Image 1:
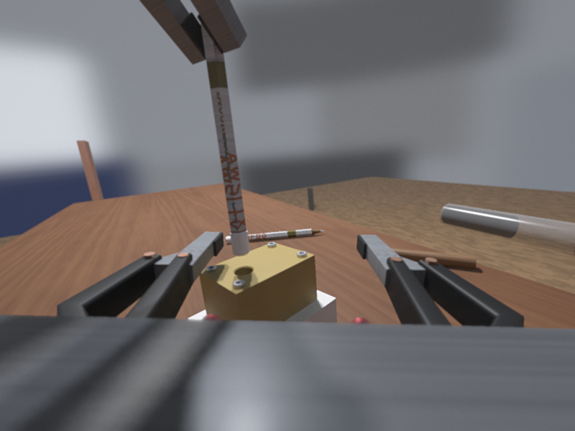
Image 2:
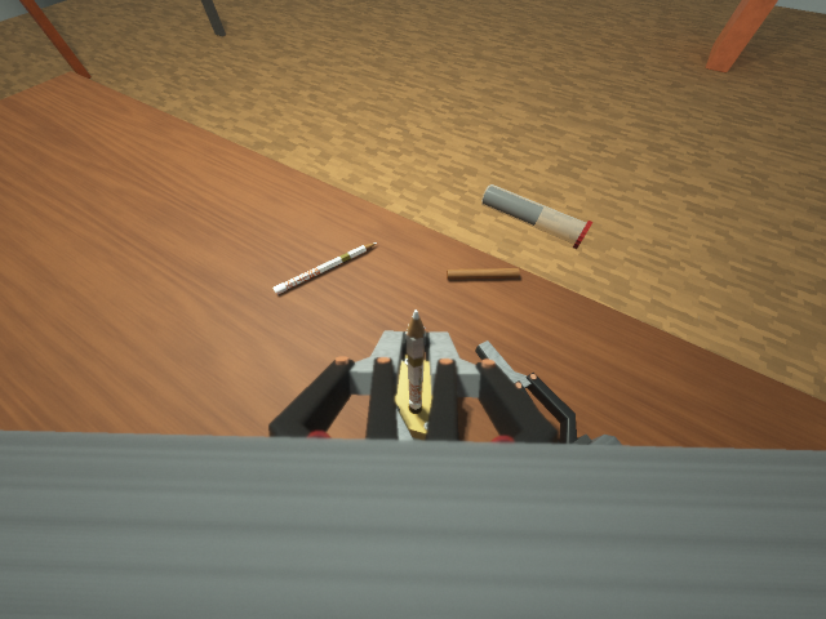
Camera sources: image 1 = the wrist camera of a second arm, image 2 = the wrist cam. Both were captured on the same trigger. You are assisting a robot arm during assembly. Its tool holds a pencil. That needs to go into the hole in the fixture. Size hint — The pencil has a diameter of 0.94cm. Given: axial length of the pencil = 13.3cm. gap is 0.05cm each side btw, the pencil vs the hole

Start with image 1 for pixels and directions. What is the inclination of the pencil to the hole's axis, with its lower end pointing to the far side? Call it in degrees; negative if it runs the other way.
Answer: 0
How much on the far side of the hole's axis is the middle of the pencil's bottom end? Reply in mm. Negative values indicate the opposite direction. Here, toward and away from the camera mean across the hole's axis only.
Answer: 0.1
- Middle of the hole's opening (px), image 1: [243, 270]
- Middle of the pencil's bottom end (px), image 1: [241, 253]
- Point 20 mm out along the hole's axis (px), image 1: [239, 236]
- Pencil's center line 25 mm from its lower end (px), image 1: [235, 209]
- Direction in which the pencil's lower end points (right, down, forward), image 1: [0.08, 0.97, 0.25]
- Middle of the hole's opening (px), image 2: [415, 407]
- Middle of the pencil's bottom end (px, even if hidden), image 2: [415, 403]
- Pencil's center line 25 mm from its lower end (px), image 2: [415, 393]
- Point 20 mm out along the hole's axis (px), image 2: [415, 399]
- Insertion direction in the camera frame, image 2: [0.01, 0.52, 0.85]
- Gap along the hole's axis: 10.1 mm
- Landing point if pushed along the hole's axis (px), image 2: [415, 406]
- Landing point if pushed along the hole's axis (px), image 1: [243, 270]
